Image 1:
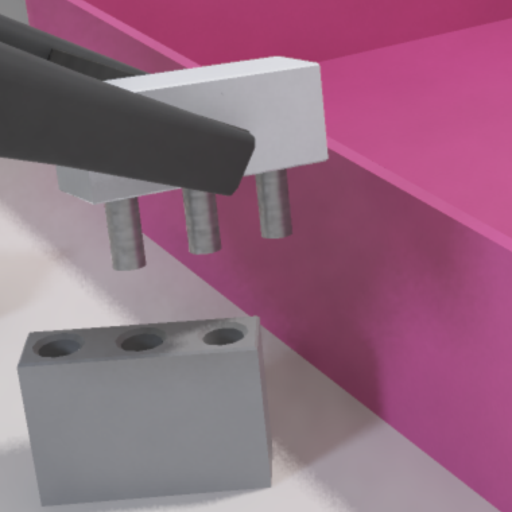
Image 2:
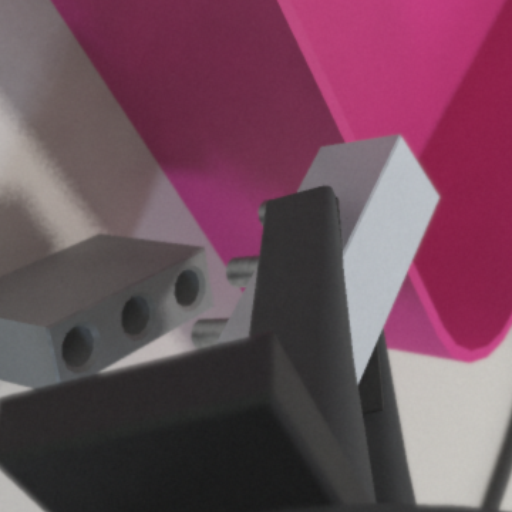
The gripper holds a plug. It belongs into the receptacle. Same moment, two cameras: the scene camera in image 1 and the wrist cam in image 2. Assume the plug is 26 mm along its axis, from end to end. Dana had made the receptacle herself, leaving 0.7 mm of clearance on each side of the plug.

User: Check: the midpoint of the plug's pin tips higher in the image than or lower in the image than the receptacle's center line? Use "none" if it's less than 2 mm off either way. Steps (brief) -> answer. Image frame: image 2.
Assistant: Leading end at (236, 272), receptacle at (138, 316)
Gap along the axis ≈ 11.7 mm
Pushed straight in, it lands at (179, 264)
Its miss has a component of 57.9 px toward the top of the picture
Scale that way ≈ 6.45 px/mm
Offset = 57.9 / 6.45 = 9.0 mm
Answer: higher

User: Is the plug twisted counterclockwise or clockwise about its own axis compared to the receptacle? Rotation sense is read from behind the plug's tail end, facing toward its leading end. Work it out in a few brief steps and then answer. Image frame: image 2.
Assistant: Across its leading end, its midline runs from (196, 346) to (273, 204)
Matched to the receptacle, that would run from (173, 306) to (292, 242)
So it's rolled about 30° counterclockwise
Answer: counterclockwise

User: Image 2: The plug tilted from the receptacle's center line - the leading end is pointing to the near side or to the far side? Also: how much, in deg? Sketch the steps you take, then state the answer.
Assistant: If it were straight, the plug would be seen about 52° from end-on
It's seen about 47° from end-on
Its tail end leans 52 - 47 = 5° to the near side, so its leading end points to the far side
Answer: far side, 5°

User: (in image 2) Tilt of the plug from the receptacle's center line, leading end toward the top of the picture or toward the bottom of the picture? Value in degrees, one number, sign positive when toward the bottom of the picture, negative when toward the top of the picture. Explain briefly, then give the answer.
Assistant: Leading end at (236, 272)
20 mm back along its center line: (341, 264)
If it were straight, that would be at (347, 288)
The difference has a component of 21.5 px toward the top of the picture
At about 7.1 px/mm, that's 21.5 / 7.1 = 3.0 mm
Its tail end leans asin(3.0 / 20) = 9° that way, so its leading end points toward the bottom of the picture
Answer: 9

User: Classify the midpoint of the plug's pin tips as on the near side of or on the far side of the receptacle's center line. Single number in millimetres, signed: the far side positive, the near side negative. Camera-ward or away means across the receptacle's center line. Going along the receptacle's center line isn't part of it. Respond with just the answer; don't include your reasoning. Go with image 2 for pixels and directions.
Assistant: 7.1
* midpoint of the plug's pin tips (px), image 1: (205, 250)
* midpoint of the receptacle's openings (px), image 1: (141, 339)
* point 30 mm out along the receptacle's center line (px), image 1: (115, 152)
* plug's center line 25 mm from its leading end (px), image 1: (186, 84)
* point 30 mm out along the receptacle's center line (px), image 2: (299, 345)
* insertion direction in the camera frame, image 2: [-0.82, -0.12, 0.55]
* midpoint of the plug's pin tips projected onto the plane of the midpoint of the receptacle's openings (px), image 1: (213, 319)
